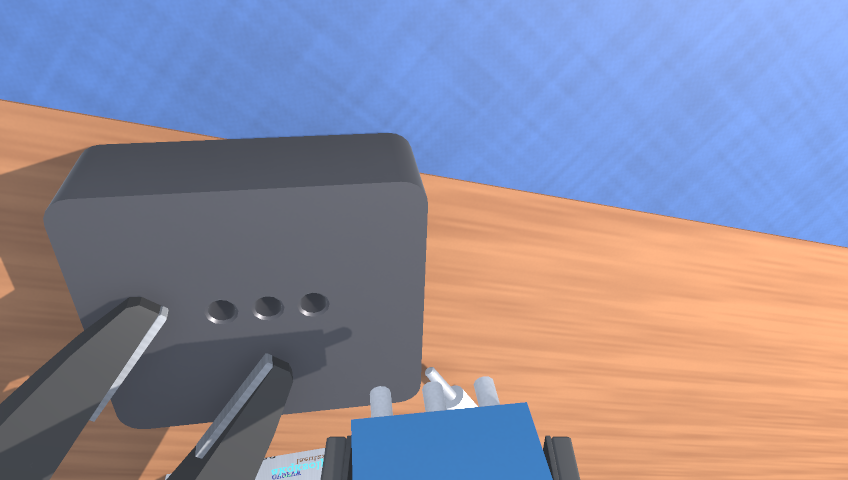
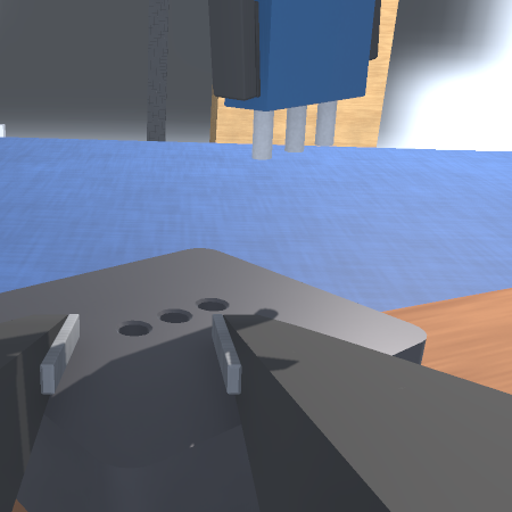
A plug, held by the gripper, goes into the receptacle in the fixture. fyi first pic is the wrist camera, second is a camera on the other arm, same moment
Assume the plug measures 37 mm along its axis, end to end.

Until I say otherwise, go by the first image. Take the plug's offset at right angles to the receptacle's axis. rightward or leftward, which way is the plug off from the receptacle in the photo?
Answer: rightward
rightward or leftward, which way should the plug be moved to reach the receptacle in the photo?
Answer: leftward
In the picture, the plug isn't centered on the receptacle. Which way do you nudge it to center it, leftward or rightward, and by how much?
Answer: Leftward, 38.6 mm
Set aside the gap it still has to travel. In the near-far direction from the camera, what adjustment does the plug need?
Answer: Move it farther from the camera.
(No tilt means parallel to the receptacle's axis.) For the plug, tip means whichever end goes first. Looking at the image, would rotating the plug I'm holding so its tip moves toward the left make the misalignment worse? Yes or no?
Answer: No
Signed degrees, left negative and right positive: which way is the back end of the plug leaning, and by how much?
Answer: -2.2°
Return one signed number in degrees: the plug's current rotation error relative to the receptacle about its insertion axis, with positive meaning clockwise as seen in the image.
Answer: -1.9
